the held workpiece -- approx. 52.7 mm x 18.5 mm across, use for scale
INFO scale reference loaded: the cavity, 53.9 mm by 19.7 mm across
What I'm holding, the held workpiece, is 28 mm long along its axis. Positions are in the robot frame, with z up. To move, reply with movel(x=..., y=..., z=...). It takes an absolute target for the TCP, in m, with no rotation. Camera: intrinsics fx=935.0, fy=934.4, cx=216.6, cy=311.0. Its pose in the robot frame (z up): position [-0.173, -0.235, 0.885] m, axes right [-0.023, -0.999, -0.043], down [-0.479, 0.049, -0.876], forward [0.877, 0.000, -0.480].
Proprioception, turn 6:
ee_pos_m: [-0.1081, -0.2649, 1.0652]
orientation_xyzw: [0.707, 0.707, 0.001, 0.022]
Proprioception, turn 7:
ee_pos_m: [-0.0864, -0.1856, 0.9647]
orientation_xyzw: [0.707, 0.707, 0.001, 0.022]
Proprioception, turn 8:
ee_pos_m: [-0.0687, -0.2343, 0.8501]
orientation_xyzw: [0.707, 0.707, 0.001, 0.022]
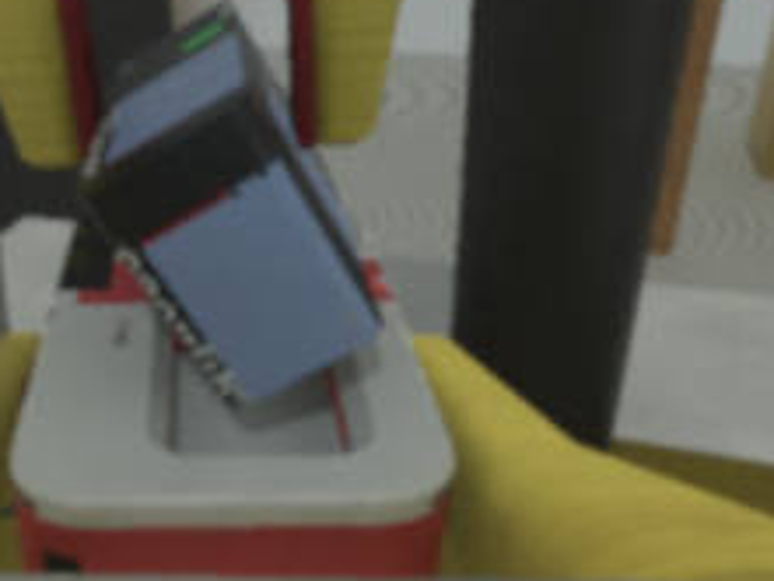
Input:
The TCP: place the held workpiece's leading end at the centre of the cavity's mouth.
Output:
movel(x=-0.0716, y=-0.2295, z=0.8447)
